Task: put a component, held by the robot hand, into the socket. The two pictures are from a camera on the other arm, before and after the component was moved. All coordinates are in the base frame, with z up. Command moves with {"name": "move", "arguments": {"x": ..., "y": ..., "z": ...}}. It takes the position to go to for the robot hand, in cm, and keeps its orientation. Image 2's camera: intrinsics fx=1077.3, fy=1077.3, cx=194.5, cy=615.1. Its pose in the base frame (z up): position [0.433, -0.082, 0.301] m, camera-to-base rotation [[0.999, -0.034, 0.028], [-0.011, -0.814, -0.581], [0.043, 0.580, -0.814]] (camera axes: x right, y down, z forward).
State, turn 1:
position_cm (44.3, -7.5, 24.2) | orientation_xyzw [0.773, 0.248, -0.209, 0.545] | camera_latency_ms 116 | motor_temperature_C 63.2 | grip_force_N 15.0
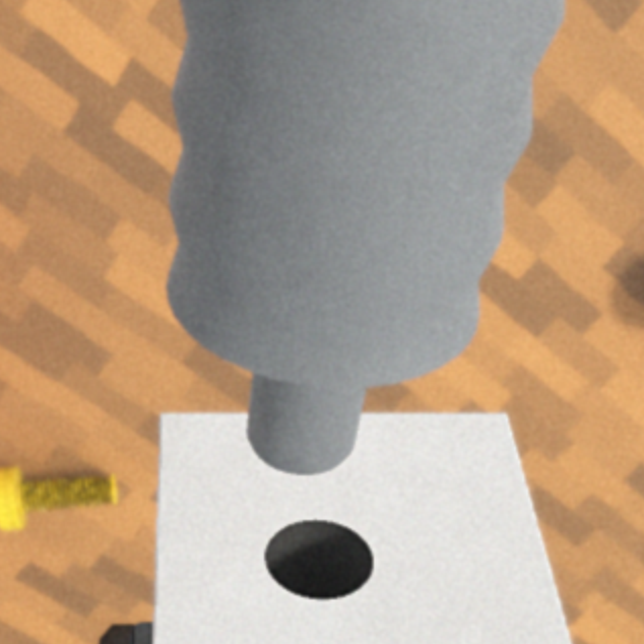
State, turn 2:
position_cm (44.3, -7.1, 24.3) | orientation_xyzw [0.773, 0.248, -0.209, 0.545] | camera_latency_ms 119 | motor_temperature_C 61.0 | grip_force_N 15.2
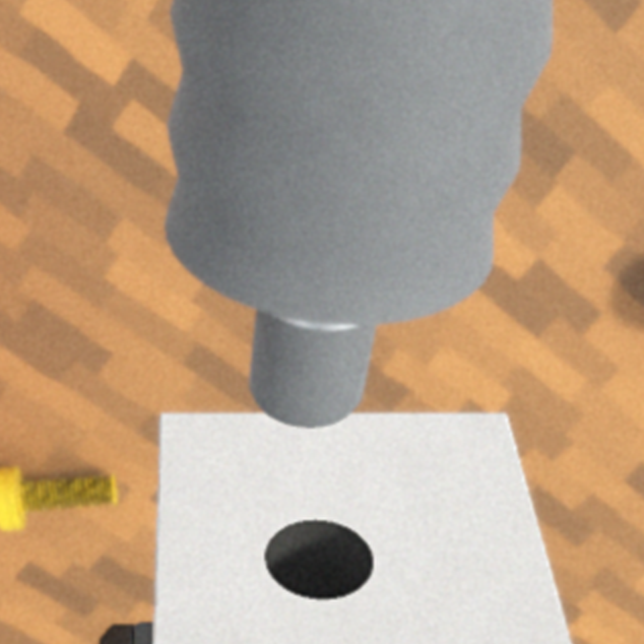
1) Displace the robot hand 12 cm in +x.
{"name": "move", "arguments": {"x": 56.3, "y": -7.1, "z": 24.3}}
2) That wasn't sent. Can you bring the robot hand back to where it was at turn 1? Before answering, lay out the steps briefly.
Now at (44.3, -7.1, 24.3)
Move by (0.0, -0.4, -0.1)
x: 44.3 + 0.0 = 44.3
y: -7.1 - 0.4 = -7.5
z: 24.3 - 0.1 = 24.2
So: {"name": "move", "arguments": {"x": 44.3, "y": -7.5, "z": 24.2}}
